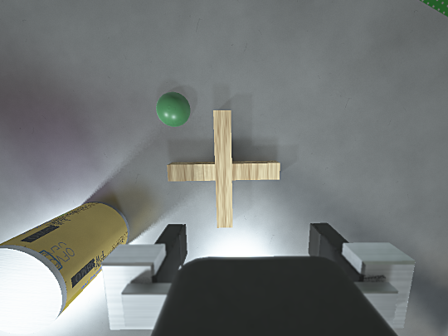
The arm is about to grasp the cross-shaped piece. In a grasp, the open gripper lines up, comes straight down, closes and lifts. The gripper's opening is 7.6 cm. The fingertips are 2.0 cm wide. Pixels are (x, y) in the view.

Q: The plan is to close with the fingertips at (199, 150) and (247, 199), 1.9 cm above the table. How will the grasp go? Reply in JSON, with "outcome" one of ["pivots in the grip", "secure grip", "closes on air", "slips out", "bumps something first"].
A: {"outcome": "secure grip"}
